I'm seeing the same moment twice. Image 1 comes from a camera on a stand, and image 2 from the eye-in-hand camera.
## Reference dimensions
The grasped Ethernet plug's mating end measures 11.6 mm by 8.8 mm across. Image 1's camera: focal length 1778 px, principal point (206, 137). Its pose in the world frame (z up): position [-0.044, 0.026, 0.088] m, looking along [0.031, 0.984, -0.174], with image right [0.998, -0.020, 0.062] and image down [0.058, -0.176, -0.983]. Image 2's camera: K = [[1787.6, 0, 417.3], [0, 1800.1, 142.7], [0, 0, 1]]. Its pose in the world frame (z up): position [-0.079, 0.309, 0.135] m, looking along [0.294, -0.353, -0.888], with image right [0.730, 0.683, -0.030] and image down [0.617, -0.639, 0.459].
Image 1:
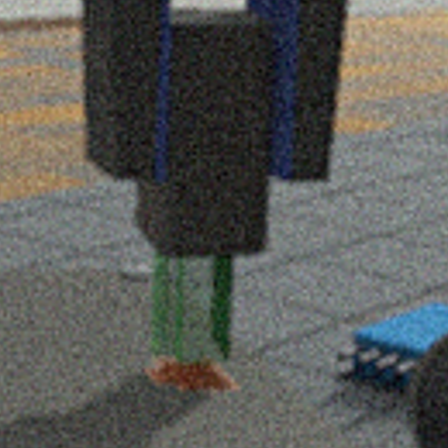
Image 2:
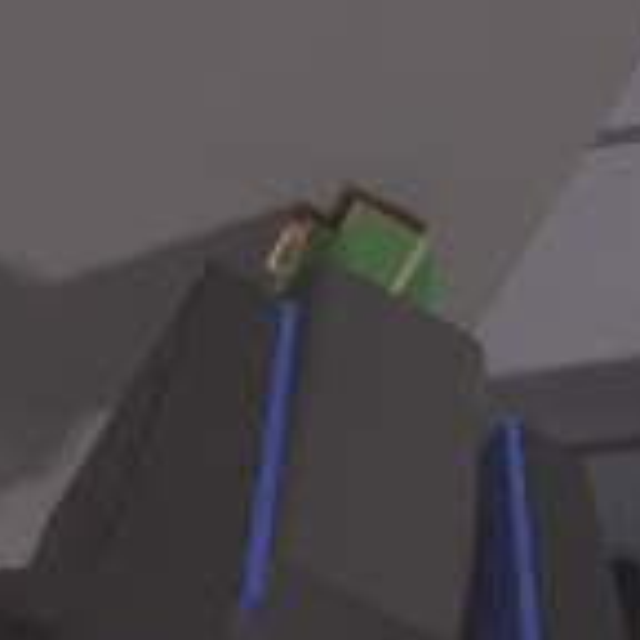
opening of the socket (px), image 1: (196, 375)
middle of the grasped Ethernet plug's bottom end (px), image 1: (195, 352)
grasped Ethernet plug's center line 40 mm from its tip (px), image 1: (206, 50)
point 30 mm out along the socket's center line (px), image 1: (210, 150)
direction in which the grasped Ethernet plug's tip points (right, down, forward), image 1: [-0.04, 0.98, 0.18]
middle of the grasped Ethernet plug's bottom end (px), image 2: (358, 276)
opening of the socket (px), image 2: (355, 266)
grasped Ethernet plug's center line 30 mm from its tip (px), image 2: (316, 531)
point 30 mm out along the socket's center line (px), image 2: (326, 516)
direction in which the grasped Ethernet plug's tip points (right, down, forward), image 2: [0.05, -0.45, 0.89]
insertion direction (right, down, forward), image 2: [0.03, -0.46, 0.89]
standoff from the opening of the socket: 2.8 mm
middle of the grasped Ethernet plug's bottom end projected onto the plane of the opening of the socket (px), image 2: (360, 256)
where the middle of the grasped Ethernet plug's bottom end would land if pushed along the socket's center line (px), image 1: (193, 372)
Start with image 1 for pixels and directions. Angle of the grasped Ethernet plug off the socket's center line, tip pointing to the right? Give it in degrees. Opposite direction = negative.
1
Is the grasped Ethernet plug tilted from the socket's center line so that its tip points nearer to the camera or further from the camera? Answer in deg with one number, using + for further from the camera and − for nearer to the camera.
1
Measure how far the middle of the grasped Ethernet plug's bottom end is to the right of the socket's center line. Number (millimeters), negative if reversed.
-0.3
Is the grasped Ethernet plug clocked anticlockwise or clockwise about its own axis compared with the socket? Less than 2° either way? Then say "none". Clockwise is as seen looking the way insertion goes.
clockwise
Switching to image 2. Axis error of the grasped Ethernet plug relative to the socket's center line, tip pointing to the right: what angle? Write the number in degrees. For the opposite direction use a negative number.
1
